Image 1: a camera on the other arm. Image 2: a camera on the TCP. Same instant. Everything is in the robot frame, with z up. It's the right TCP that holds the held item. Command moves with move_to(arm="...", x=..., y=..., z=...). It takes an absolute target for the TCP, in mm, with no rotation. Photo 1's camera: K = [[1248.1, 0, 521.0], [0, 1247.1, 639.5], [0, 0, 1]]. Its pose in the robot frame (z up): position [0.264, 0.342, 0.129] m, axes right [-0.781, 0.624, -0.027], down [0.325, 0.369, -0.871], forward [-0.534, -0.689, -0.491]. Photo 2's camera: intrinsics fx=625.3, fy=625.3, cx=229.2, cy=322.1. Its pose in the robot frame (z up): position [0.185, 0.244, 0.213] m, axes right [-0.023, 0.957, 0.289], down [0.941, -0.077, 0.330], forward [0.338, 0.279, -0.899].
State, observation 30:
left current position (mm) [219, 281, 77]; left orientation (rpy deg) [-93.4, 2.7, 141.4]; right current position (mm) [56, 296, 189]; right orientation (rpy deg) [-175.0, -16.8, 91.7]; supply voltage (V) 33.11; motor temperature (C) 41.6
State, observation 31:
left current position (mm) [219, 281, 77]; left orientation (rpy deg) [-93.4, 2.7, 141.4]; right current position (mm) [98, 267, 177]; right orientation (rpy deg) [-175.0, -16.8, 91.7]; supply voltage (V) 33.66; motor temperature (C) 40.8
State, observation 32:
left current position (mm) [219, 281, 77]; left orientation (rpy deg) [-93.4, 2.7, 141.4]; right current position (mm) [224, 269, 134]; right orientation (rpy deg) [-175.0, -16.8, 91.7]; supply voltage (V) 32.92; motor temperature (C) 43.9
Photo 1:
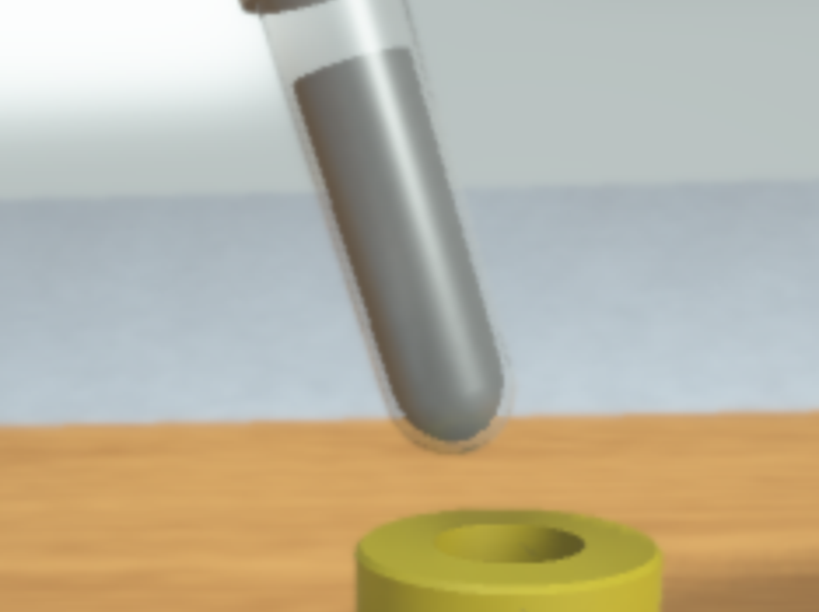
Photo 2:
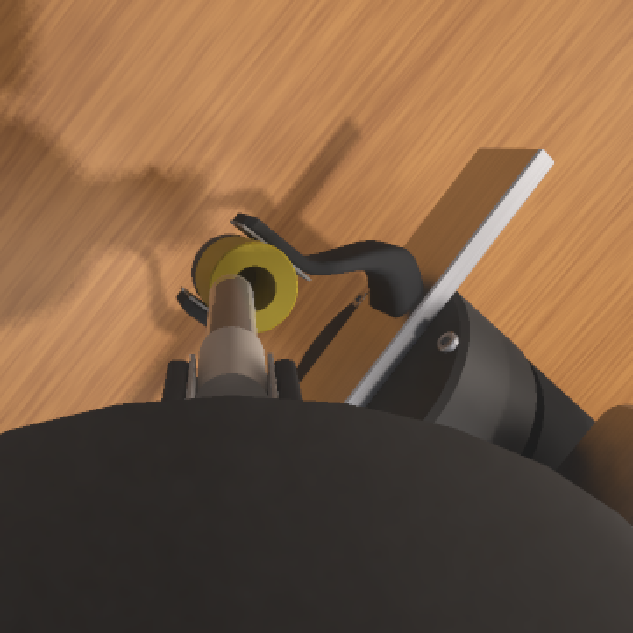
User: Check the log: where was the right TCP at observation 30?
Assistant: [56, 296, 189]
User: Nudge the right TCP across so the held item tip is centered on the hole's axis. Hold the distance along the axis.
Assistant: move_to(arm="right", x=225, y=275, z=135)
